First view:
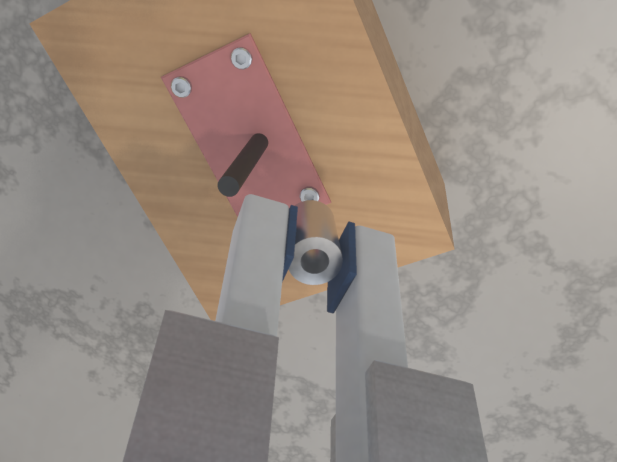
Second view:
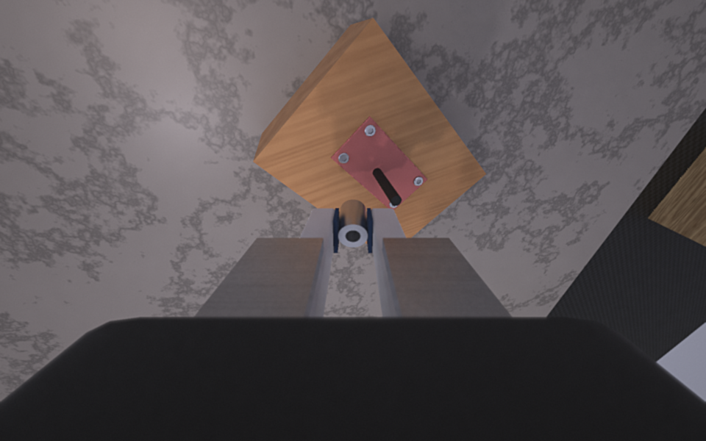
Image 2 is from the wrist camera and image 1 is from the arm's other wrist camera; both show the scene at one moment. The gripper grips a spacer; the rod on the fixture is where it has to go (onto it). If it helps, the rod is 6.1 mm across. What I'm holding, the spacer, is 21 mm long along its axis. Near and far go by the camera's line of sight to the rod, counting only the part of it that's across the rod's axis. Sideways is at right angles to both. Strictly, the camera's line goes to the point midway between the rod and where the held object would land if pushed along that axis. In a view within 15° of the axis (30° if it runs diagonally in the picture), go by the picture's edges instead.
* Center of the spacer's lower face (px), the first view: (310, 222)
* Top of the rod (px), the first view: (228, 186)
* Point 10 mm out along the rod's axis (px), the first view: (218, 201)
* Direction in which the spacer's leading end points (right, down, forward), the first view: [-0.05, -0.46, 0.89]
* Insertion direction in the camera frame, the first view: [0.15, -0.44, 0.88]
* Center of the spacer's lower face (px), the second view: (353, 210)
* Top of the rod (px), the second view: (396, 201)
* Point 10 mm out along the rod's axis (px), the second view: (402, 210)
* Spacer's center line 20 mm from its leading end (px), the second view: (353, 234)
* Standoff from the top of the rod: 0.0038 m
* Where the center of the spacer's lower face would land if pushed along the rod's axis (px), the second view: (351, 206)
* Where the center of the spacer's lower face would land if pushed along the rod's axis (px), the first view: (312, 216)

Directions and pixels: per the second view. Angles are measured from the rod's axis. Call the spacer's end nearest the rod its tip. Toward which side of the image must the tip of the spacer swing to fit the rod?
Left

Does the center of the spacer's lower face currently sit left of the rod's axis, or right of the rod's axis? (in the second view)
Left
